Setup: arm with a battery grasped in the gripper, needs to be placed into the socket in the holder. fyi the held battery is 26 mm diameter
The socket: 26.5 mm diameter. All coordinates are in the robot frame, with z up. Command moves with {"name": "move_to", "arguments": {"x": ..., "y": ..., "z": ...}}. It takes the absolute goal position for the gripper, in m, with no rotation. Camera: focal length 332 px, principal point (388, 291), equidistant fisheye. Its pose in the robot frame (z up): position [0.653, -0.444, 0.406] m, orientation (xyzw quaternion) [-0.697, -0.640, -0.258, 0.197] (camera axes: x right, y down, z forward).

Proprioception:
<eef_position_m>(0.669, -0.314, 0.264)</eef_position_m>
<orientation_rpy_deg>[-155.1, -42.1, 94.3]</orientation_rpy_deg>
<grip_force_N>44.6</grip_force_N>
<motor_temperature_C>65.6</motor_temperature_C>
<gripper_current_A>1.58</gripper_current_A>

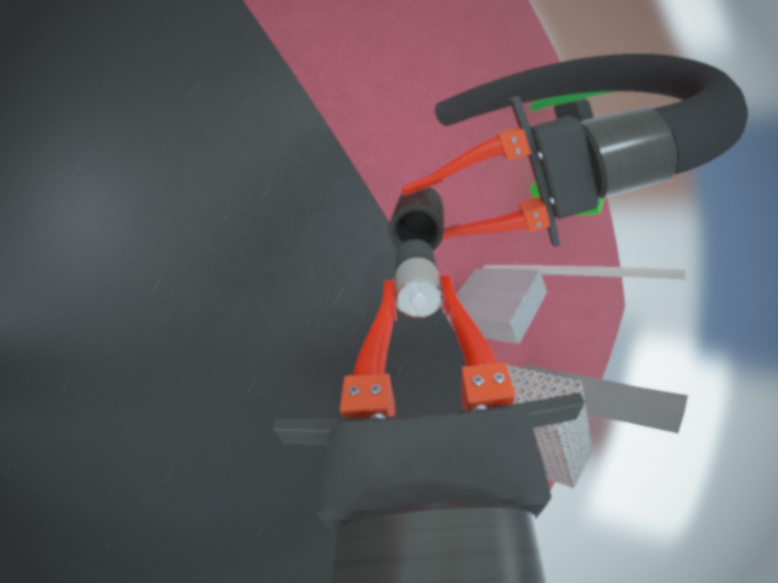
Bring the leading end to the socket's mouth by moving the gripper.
{"name": "move_to", "arguments": {"x": 0.652, "y": -0.316, "z": 0.268}}
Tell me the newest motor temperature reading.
65.6 C
